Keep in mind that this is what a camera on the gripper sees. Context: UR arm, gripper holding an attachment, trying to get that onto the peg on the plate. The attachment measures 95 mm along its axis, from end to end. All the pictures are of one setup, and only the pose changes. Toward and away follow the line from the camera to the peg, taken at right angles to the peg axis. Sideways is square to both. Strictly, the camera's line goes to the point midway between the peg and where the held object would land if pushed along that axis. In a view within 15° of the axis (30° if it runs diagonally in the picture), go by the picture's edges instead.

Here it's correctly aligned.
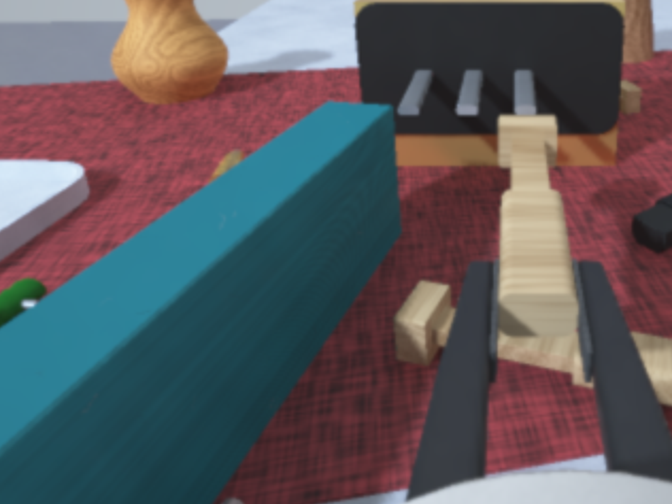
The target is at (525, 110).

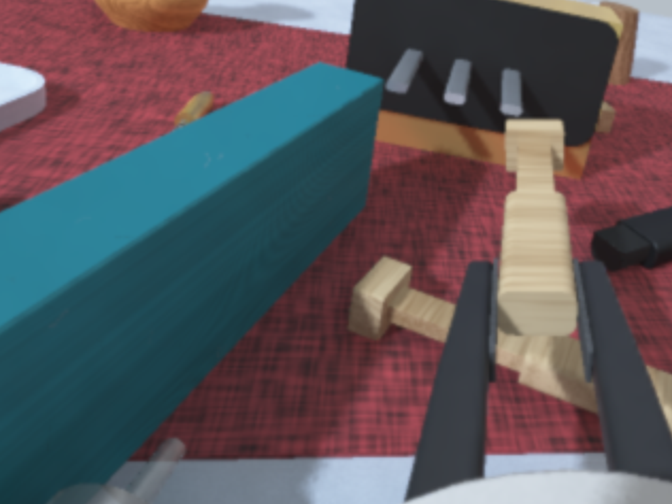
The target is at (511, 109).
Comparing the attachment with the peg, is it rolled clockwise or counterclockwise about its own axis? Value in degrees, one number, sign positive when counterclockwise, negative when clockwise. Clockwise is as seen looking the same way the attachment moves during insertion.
12
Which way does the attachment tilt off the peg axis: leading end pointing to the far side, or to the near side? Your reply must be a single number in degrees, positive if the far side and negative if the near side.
1
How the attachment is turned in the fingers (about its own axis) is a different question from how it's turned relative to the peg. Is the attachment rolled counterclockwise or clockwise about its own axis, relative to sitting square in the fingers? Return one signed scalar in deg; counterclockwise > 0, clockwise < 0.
0
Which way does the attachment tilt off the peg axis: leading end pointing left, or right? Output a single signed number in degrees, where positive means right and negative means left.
2

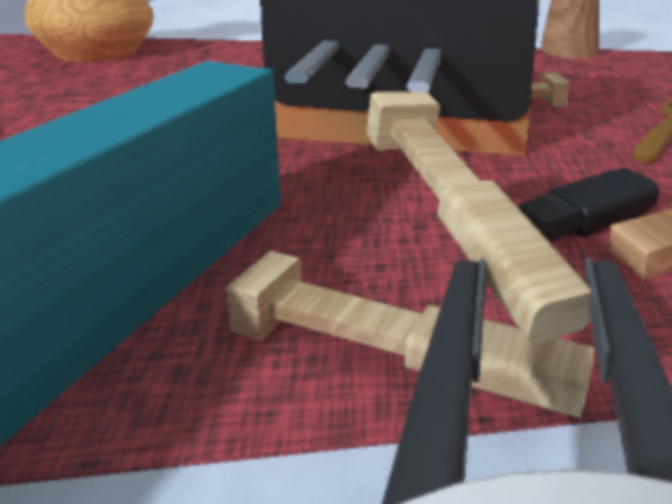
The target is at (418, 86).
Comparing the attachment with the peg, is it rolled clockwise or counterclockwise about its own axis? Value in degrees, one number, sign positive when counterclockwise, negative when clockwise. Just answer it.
-6
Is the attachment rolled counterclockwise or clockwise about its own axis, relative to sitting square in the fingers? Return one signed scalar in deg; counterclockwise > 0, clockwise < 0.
-13
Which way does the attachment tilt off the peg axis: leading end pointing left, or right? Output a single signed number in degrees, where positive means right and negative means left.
-31

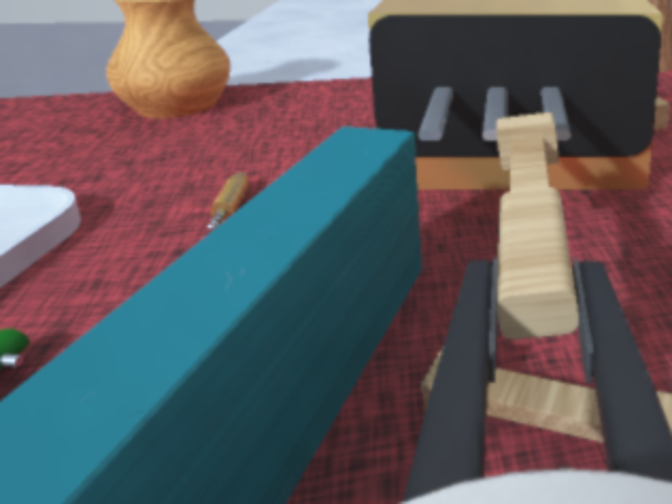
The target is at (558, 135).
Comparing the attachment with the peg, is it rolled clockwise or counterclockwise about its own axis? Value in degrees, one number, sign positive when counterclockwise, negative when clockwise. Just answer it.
8
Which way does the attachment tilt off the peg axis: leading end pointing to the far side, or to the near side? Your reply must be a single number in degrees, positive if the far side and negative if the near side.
0
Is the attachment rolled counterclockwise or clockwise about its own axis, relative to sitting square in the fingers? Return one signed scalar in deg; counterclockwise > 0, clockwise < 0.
8
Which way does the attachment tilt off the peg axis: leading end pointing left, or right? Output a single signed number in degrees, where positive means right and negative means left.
0

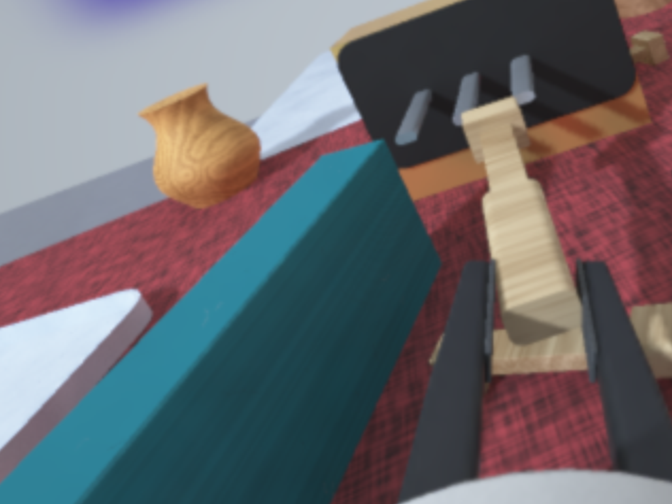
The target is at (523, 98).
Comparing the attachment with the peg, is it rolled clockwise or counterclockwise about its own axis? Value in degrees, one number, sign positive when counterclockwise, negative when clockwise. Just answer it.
-3
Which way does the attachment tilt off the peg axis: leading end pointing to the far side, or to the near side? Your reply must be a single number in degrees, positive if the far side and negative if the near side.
-3
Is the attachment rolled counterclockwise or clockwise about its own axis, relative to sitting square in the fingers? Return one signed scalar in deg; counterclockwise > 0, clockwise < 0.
17
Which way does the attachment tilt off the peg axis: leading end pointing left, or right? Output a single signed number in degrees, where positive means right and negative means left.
-7

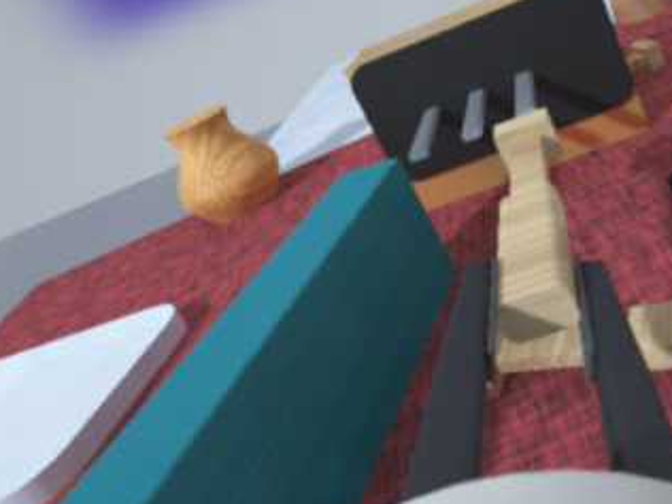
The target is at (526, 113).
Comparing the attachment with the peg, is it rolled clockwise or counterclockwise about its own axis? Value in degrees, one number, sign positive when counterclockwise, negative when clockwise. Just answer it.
0
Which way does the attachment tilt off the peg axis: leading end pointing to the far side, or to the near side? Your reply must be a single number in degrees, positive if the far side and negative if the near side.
0
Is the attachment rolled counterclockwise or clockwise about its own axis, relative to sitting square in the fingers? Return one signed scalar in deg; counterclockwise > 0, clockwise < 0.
22
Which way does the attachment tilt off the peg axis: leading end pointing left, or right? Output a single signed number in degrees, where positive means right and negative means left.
0

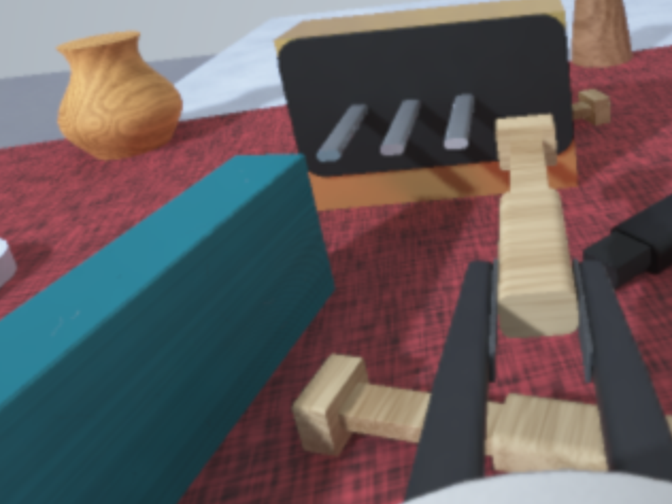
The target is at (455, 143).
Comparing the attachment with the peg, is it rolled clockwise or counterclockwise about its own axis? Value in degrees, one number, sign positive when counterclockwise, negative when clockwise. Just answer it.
0
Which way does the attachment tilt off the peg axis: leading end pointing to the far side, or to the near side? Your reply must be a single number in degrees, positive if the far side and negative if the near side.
0
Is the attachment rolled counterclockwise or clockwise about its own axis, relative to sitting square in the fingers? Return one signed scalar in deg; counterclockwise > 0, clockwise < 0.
6
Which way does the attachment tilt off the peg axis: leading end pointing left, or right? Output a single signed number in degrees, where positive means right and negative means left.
0

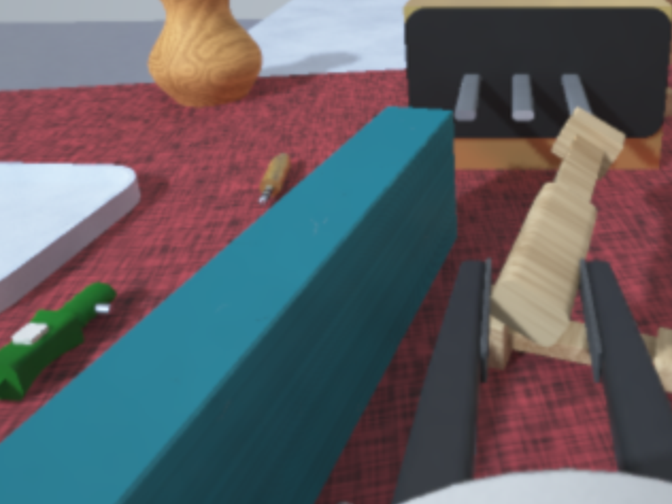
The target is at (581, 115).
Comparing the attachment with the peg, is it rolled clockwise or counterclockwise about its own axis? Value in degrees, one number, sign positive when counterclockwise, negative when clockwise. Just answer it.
-28
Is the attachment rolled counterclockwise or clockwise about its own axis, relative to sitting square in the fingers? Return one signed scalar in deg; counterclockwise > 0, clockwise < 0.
-28
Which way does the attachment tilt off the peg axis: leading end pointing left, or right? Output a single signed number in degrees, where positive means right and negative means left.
14
